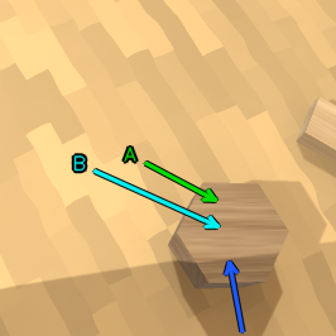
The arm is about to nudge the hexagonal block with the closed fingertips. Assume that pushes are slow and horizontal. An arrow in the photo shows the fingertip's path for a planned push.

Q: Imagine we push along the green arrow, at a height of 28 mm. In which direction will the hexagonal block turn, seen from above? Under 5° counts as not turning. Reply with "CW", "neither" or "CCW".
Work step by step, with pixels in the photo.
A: The push goes from (146, 163) to (214, 199).
In the photo, it goes mostly right.
The center of mass is at (225, 238). Projected to the push's height, it's at (232, 233).
The push's line passes above the center of mass.
Pushing right, above the center of mass, turns it clockwise.
Answer: CW
